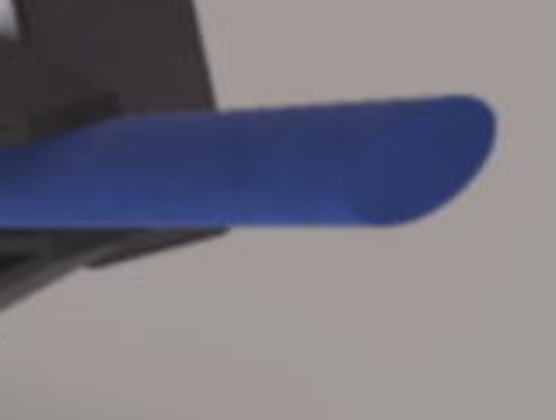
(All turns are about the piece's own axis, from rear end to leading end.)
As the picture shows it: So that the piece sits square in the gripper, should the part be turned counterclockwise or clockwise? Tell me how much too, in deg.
9° clockwise
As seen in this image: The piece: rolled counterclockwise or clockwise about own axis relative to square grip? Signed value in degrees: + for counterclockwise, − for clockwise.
9
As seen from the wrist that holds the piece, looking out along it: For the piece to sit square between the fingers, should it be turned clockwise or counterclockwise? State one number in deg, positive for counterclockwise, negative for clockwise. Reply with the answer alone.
9
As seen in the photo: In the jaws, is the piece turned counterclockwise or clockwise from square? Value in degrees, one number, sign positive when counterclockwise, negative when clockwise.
9
